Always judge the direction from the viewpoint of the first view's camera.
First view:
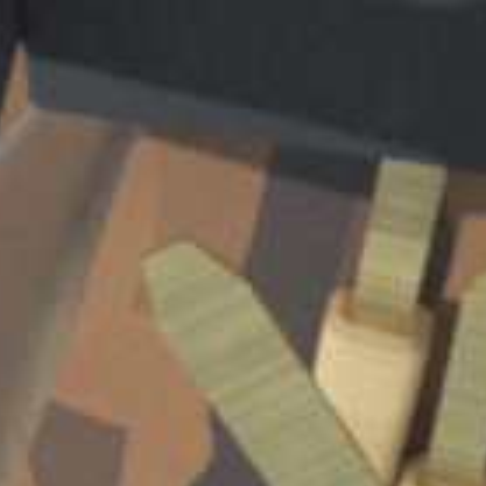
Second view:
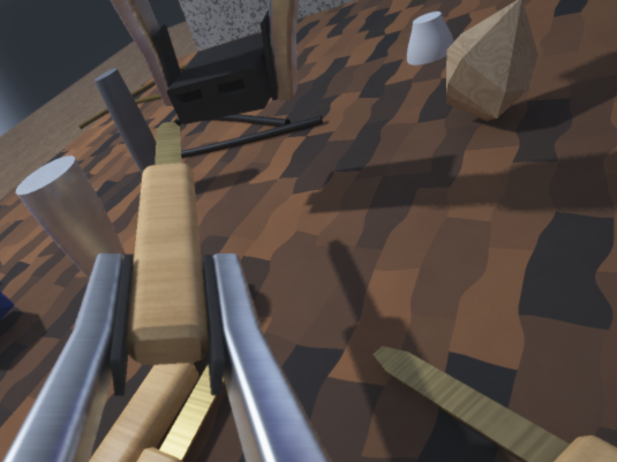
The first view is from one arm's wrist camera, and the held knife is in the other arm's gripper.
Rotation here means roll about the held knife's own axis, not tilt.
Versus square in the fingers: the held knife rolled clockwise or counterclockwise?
clockwise

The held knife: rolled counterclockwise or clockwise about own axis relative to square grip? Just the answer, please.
clockwise

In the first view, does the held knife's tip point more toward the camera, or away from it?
toward

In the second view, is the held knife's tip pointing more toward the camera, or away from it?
away
